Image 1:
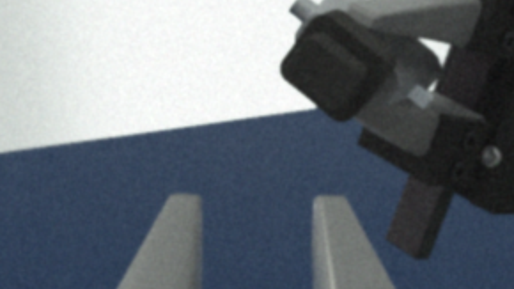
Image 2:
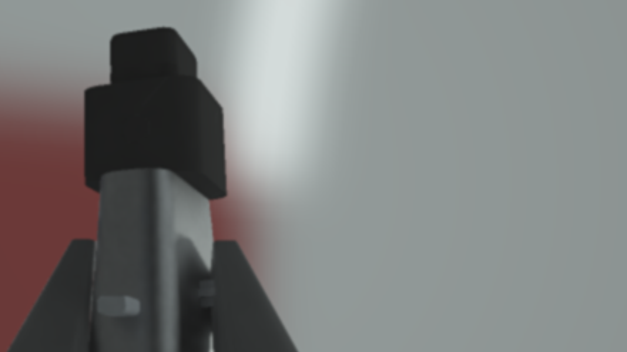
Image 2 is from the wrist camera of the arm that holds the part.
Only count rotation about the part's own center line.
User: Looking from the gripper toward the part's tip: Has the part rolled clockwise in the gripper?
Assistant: no
